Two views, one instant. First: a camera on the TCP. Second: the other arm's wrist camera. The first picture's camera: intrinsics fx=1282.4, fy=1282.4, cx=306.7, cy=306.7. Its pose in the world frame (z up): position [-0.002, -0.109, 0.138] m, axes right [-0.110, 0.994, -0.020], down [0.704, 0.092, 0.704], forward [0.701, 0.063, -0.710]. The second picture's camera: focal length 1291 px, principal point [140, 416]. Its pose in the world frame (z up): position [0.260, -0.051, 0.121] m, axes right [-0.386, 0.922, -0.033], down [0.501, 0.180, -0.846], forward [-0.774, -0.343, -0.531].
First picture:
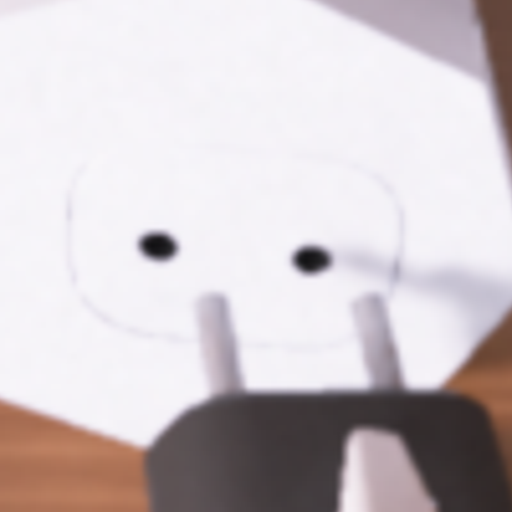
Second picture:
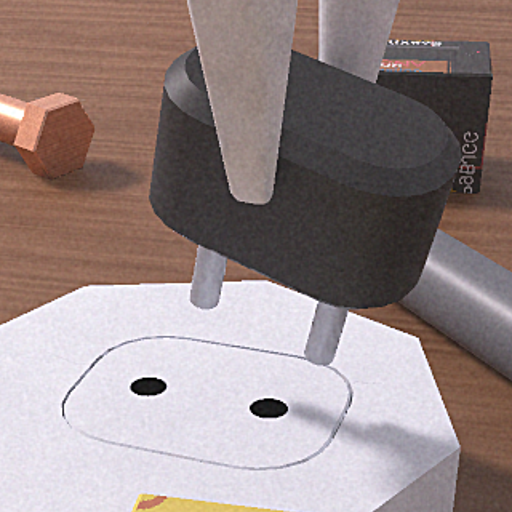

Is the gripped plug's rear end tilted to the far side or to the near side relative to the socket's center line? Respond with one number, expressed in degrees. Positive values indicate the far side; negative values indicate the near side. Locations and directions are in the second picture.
-15
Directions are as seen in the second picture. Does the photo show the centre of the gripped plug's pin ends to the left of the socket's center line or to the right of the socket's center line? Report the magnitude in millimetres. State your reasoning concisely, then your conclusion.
Leading end at [260, 329], socket at [207, 397]
Gap along the axis ≈ 10.9 mm
Pushed straight in, it lands at [259, 393]
Its miss has a component of 51.4 px right
Scale that way ≈ 6.72 px/mm
Offset = 51.4 / 6.72 = 7.6 mm
Answer: right, 7.6 mm
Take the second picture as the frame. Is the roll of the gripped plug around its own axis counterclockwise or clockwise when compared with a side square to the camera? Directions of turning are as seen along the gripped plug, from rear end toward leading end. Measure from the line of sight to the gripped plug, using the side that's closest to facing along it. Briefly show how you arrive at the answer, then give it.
Across its leading end, its midline runs from [191, 296] to [331, 363]
Square to the camera, that would run from [182, 311] to [338, 347]
So it's rolled about 19° clockwise
Answer: clockwise
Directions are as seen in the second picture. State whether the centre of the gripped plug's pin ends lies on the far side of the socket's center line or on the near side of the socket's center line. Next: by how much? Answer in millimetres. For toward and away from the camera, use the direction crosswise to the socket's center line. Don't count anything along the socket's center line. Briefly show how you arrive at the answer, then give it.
The second picture: leading end at [260, 329], socket at [207, 397]
The first picture: leading end at [290, 298], socket at [234, 253]
Let g be the gap along the axis, d the offset away from the second picture's camera, and s the offset to the right in the second picture
s ≈ 7.7 mm
In the second picture it looks 9.8 mm out along the axis: 0.85 g + 0.52 d - 0.01 s = 9.8
In the first picture it looks 4.7 mm out along the axis: 0.68 g - 0.7 d - 0.24 s = 4.7
Solving: g = 10.9 mm, d = 1.2 mm
Answer: far side, 1.2 mm
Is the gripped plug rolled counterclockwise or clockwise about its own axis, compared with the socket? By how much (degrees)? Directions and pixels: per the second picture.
clockwise, 9°
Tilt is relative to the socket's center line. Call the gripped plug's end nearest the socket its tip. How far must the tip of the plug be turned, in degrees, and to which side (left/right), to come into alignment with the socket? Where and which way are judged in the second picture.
9 degrees, right
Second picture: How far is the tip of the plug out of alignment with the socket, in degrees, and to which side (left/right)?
9 degrees, left
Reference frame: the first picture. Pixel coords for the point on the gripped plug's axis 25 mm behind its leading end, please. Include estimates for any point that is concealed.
[331, 493]
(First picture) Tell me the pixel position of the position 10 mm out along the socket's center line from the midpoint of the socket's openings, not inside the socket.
[229, 310]
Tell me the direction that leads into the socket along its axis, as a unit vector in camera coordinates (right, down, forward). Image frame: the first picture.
[0.02, -0.70, 0.71]
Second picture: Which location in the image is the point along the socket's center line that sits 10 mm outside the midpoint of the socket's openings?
[207, 338]
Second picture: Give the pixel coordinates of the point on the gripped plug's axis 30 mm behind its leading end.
[300, 159]
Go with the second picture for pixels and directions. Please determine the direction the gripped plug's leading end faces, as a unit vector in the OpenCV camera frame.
[-0.10, 0.67, 0.73]
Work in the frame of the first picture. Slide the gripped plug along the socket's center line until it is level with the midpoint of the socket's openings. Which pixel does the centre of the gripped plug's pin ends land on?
[292, 236]
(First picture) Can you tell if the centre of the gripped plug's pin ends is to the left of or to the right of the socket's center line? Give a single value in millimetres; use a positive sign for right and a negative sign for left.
7.0
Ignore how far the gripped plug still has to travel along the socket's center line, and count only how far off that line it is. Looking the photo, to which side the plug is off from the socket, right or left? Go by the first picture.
Right
